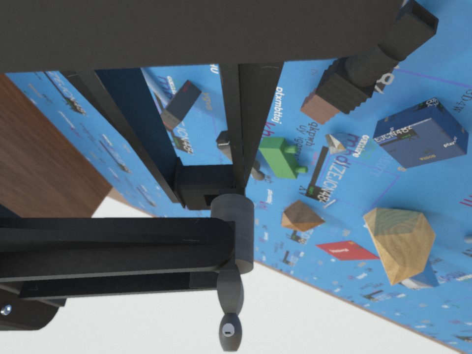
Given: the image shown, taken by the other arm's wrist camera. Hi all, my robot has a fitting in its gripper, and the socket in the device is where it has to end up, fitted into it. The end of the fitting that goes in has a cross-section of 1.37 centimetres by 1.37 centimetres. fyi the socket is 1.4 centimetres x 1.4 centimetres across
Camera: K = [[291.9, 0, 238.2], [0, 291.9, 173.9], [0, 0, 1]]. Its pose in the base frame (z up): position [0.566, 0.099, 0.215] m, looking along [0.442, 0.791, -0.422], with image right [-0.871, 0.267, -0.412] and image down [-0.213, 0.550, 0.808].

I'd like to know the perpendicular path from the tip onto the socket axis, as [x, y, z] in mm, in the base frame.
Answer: [12.6, 11.7, 5.9]
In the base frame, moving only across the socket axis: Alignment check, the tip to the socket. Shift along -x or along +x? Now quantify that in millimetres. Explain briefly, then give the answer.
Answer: Move right ≈ -9.4 mm, along [-0.86, 0.32, -0.40]
Move farther from the camera ≈ 15.6 mm, along [0.29, 0.95, 0.14]
x: -9.4 × -0.86 + 15.6 × 0.29 = 12.6 mm
Final answer: +x, 12.6 mm
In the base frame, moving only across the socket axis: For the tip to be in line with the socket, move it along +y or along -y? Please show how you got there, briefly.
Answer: Move right ≈ -9.4 mm, along [-0.86, 0.32, -0.40]
Move farther from the camera ≈ 15.6 mm, along [0.29, 0.95, 0.14]
y: -9.4 × 0.32 + 15.6 × 0.95 = 11.8 mm
Final answer: +y
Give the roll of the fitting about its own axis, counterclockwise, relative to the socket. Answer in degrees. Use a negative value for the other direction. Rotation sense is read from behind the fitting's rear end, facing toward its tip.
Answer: 2
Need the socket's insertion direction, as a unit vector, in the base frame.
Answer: [0.42, 0.00, -0.91]
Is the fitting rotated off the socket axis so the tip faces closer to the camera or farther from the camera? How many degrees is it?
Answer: 0°
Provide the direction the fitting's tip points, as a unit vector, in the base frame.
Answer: [0.42, 0.00, -0.91]
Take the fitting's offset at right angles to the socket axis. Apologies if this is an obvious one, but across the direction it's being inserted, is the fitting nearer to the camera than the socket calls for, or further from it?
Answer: nearer
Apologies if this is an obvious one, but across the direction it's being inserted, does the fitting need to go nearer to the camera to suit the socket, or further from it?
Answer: further
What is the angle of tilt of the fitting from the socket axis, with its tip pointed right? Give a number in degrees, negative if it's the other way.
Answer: 0
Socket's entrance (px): (216, 200)
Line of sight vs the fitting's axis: 59°
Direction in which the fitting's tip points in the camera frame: [0.00, -0.82, 0.57]
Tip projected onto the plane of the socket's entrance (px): (233, 187)
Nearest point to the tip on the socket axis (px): (216, 207)
